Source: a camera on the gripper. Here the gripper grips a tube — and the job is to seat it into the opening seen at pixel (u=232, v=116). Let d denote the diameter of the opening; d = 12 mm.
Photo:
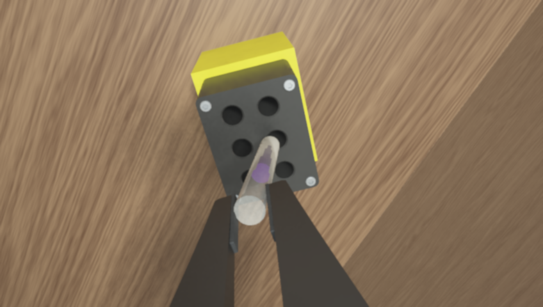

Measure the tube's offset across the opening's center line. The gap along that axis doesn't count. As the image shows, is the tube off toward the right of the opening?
Yes
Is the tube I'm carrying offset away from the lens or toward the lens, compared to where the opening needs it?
It's offset away from the lens.
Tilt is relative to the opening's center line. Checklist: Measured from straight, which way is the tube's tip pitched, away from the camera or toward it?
The tip is pitched 10° away from the camera.
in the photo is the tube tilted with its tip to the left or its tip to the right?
right
